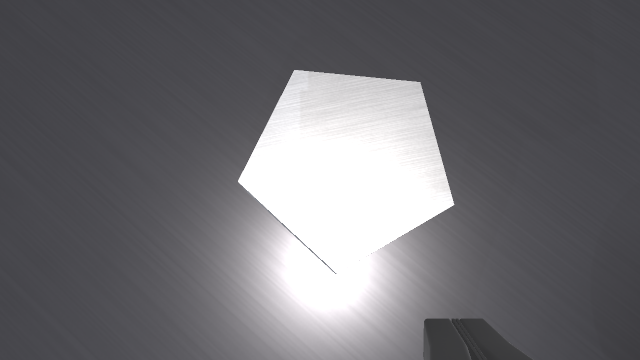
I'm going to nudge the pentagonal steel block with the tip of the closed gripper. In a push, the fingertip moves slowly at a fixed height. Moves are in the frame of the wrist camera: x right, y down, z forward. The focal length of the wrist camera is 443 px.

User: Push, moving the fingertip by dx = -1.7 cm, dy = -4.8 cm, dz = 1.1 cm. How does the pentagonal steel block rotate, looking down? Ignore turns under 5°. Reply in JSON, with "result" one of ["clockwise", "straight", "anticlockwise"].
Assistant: {"result": "anticlockwise"}

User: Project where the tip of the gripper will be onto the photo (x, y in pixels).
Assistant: [393, 187]

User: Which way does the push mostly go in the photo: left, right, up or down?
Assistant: up

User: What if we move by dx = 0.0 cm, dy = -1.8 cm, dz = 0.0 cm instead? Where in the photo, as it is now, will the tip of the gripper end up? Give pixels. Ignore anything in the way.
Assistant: [454, 282]
